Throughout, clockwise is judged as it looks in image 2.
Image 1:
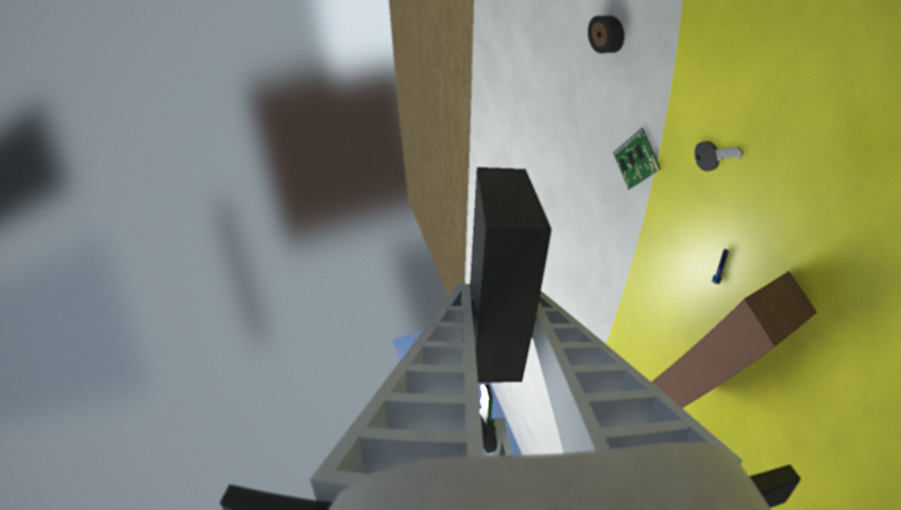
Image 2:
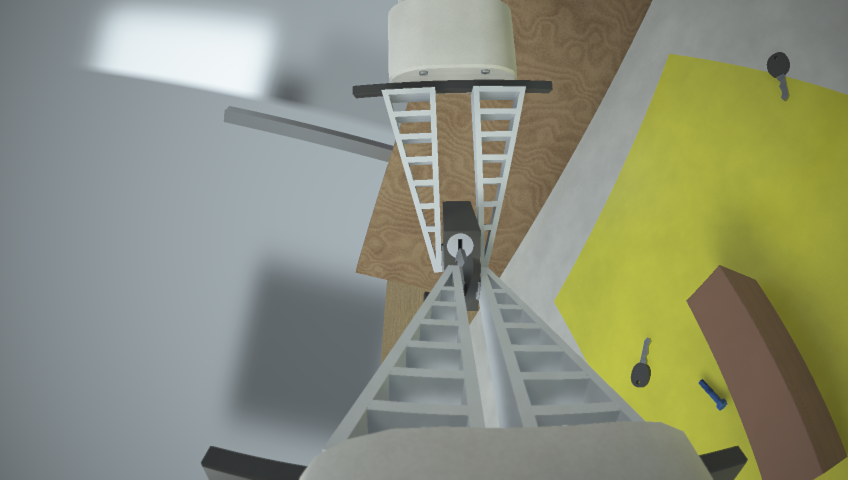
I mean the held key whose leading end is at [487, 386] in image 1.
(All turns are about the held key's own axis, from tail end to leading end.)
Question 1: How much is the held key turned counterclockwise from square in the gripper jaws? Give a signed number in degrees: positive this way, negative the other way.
-14
